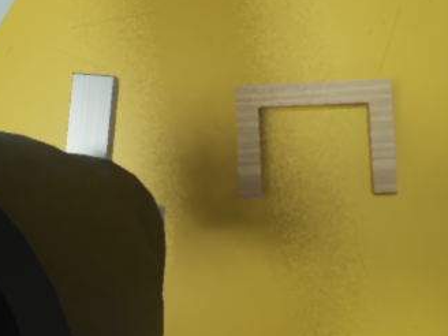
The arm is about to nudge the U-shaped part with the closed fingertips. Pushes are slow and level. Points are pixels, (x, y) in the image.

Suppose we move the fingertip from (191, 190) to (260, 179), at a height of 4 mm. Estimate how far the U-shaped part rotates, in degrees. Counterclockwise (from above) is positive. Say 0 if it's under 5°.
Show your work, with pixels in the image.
In the image, it goes mostly right.
The center of mass is at (313, 124).
The push's line passes below the center of mass.
Pushing right, below the center of mass, turns it counterclockwise.
Answer: 6
